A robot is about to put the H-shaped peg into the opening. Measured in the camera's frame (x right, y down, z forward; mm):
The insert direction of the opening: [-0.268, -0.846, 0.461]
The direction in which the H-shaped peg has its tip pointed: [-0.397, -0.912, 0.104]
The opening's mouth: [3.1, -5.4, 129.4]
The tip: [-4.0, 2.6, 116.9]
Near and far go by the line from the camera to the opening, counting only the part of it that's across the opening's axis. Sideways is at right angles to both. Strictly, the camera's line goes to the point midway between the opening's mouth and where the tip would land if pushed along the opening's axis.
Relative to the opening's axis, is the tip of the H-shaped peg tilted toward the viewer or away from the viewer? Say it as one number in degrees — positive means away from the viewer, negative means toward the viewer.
-21
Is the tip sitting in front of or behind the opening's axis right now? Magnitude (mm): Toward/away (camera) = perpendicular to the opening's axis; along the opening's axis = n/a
8.5 mm in front
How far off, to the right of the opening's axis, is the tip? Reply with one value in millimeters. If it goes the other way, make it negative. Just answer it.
-9.2
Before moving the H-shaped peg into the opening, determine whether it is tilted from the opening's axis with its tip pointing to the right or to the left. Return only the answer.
left
